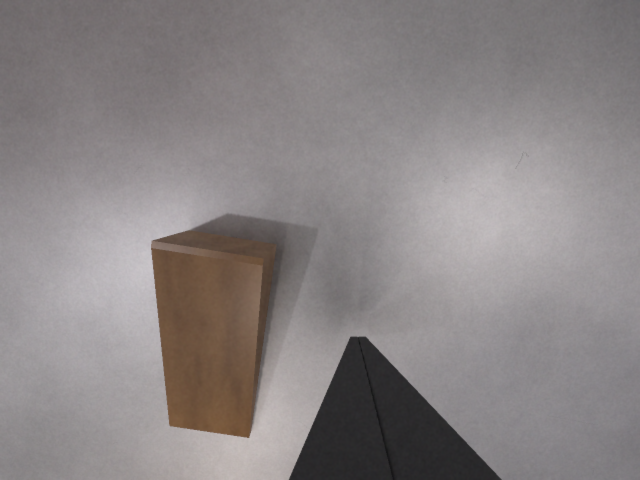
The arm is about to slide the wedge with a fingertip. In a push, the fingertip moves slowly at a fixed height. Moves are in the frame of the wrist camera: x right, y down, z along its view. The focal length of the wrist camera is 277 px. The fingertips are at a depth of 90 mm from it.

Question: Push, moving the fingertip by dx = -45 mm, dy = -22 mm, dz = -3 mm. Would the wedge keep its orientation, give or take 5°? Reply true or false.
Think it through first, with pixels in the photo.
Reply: The push goes from [357, 345] to [215, 278].
In the photo, it goes mostly left.
The center of mass is at [216, 322]. Projected to the push's height, it's at [214, 326].
The push's line passes above the center of mass.
Pushing left, above the center of mass, turns it counterclockwise.
Answer: false

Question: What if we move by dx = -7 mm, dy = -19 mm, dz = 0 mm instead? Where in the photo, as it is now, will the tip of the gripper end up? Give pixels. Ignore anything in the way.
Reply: [337, 288]
